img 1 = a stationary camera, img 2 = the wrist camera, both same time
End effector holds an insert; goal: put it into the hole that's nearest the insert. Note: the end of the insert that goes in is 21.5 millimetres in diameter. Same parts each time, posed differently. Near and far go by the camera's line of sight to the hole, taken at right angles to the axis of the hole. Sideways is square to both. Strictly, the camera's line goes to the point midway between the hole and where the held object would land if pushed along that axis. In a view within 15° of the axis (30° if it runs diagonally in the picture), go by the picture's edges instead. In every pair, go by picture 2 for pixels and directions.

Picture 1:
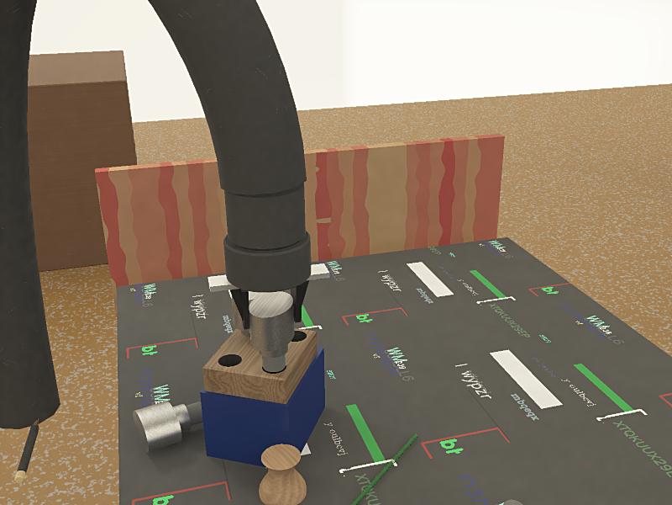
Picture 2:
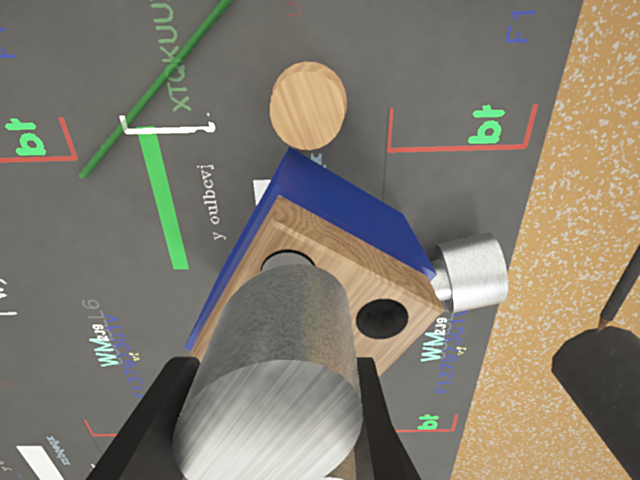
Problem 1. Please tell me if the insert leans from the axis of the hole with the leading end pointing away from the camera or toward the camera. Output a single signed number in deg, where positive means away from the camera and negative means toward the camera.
0.0

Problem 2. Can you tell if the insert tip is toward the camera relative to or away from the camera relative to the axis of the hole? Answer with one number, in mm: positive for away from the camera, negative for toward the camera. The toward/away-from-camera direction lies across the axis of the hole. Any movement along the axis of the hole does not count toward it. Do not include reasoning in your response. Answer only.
0

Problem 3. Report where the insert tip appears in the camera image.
[288, 275]

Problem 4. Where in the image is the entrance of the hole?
[289, 274]

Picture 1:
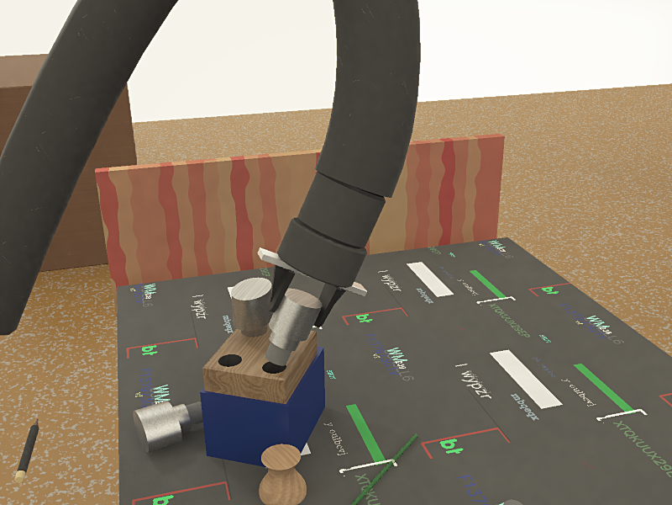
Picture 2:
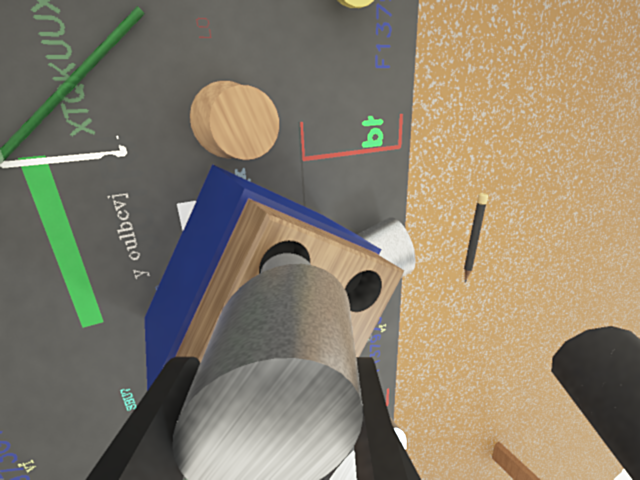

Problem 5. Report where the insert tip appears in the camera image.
[288, 276]

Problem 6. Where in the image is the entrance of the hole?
[285, 266]
